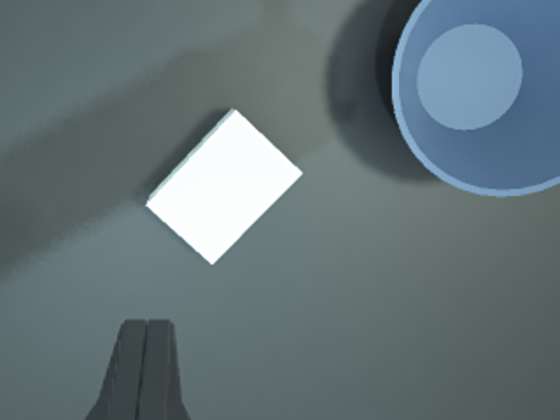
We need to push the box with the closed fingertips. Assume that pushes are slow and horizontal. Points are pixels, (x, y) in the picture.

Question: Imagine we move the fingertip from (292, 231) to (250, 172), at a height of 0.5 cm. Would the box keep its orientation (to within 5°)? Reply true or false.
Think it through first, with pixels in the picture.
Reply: In the picture, it goes mostly up.
The center of mass is at (222, 185).
The push's line passes right of the center of mass.
Pushing up, right of the center of mass, turns it counterclockwise.
Answer: false
